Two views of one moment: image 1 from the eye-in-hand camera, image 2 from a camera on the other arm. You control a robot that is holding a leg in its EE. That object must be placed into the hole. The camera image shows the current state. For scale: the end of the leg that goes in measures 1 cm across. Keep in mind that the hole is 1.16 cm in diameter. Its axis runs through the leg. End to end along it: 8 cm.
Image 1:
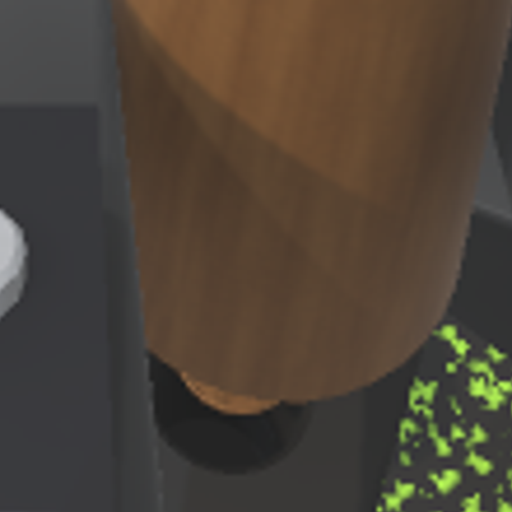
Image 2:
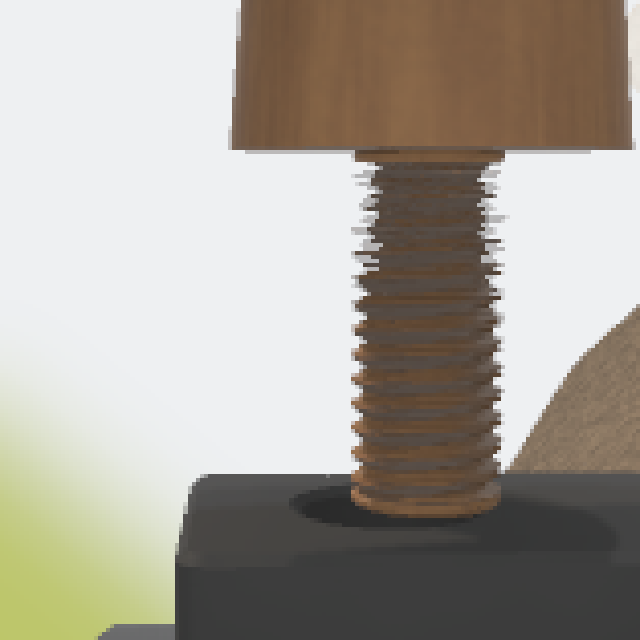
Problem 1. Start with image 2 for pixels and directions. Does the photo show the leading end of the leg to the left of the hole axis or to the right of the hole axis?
Right
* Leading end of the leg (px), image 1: [237, 348]
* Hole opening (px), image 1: [227, 380]
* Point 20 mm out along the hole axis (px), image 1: [252, 254]
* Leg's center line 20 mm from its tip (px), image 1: [263, 219]
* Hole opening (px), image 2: [388, 504]
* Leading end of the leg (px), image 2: [425, 501]
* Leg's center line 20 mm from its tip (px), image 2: [428, 191]
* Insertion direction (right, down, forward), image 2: [0.00, 0.99, 0.11]
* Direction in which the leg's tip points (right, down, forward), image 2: [0.00, 0.99, 0.11]
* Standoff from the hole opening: 0 mm
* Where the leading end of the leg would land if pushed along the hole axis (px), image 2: [425, 504]
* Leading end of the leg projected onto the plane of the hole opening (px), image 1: [237, 349]
